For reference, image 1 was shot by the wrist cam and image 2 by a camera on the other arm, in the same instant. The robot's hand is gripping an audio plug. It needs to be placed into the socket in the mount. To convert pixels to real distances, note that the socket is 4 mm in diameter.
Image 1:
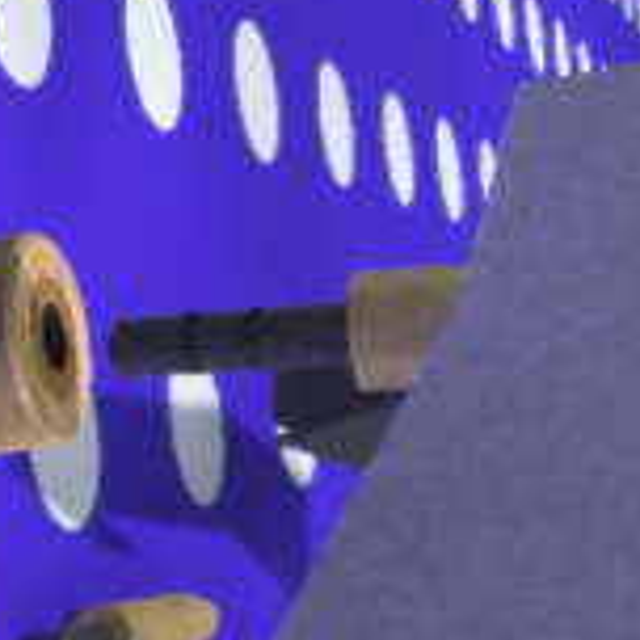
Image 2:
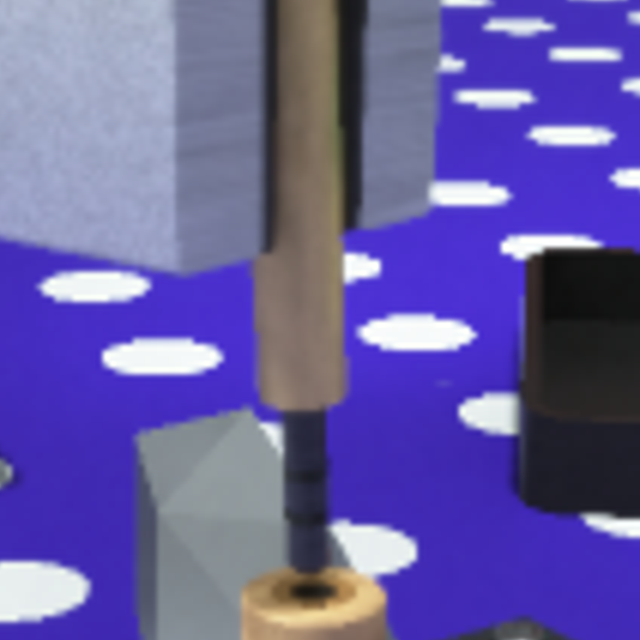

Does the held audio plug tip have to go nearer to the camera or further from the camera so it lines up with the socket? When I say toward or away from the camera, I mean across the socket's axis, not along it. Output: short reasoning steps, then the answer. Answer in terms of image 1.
Image 1: tip at (113, 348), socket at (53, 338)
Image 2: tip at (309, 568), socket at (313, 591)
Let g be the gap along the axis, d the offset away from image 1's camera, and s the offset downward in image 1
s ≈ 1.0 mm
In image 1 it looks 3.1 mm out along the axis: 0.94 g + 0.34 d = 3.1
In image 2 it looks 1.8 mm out along the axis: 0.93 g - 0.35 d - 0.14 s = 1.8
Solving: g = 2.7 mm, d = 1.6 mm
Answer: nearer

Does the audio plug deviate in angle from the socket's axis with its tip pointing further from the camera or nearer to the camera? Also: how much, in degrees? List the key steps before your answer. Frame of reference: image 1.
If it were straight, the audio plug would be seen about 71° from end-on
It's seen about 73° from end-on
Its back end leans 73 - 71 = 2° further from the camera, so its tip points nearer to the camera
Answer: nearer, 2°

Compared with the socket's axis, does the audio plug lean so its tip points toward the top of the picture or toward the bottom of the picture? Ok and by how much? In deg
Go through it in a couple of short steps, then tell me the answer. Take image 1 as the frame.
Tip at (113, 348)
10 mm back along its center line: (289, 336)
If it were straight, that would be at (287, 326)
The difference has a component of 9.7 px toward the bottom of the picture
At about 17.84 px/mm, that's 9.7 / 17.84 = 0.5 mm
Its back end leans asin(0.5 / 10) = 3° that way, so its tip points toward the top of the picture
Answer: up, 3°

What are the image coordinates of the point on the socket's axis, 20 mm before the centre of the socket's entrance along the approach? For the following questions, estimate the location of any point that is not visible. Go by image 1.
(405, 293)

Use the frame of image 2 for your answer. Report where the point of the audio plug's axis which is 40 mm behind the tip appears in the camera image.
(287, 14)

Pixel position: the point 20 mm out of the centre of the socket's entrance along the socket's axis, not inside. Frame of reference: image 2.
(313, 339)

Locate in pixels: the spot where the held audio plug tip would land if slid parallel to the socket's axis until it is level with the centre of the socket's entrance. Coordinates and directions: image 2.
(309, 601)

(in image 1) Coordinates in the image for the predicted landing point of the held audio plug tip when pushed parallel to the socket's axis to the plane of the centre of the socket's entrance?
(66, 354)

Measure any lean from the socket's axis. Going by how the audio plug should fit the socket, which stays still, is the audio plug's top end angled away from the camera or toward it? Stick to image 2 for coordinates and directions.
The top end is angled 3 degrees toward the camera.
